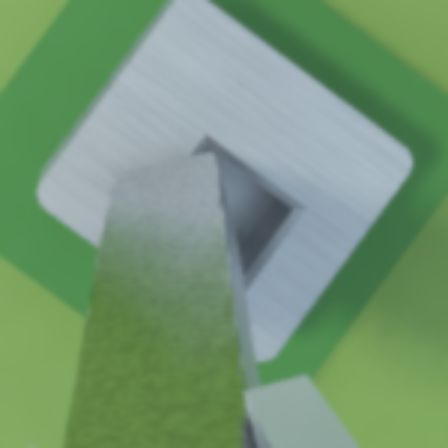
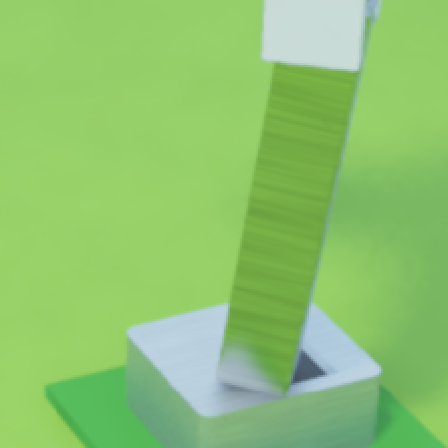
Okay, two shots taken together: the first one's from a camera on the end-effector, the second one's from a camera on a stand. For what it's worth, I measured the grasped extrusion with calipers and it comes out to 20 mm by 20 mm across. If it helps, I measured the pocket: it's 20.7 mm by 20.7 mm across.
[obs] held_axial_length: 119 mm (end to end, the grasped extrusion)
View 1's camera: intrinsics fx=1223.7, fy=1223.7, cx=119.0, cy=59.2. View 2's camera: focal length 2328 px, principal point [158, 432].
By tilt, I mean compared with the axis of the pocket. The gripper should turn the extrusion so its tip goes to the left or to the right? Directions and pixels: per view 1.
So the tip goes to the left.
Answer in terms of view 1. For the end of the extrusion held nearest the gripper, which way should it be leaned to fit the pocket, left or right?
right
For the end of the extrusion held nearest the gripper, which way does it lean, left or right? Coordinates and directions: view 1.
left
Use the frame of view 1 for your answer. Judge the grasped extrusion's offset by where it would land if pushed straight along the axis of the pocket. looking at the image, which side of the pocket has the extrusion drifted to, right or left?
left
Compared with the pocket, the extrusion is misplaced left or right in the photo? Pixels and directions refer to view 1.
Left
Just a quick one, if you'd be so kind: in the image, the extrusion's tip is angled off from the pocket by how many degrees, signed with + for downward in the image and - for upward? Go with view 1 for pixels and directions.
-9°
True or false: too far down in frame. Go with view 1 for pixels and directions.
False
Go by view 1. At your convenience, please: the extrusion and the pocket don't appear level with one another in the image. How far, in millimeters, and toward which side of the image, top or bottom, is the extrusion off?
Toward the top, 2.0 mm
